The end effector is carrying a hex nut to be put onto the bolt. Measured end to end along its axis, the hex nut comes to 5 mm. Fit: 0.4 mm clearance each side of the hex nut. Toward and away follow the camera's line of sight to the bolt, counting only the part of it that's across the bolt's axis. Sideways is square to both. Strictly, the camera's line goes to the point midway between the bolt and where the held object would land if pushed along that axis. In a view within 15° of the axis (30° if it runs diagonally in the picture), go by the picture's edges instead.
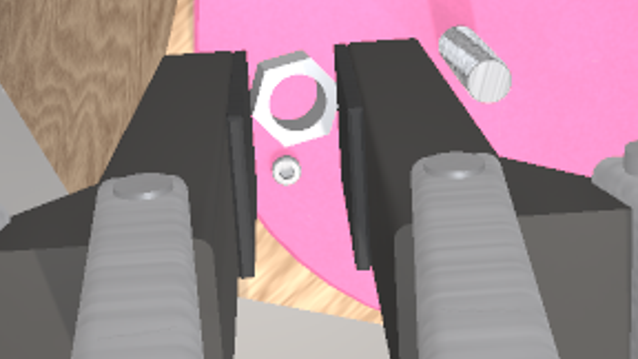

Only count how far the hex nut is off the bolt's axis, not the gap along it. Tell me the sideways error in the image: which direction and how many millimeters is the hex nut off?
Left, 22 mm
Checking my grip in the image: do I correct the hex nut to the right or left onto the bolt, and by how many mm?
Right, 22 mm
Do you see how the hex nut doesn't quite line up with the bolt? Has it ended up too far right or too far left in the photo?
It's ended up too far left.
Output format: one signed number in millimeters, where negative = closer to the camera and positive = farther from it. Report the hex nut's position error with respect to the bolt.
-13
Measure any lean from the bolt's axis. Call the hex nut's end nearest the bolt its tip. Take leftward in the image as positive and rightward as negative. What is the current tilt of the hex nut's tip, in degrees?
7.2°
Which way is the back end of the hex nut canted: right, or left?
It's canted right.
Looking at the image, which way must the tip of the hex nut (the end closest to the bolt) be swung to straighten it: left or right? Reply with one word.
right
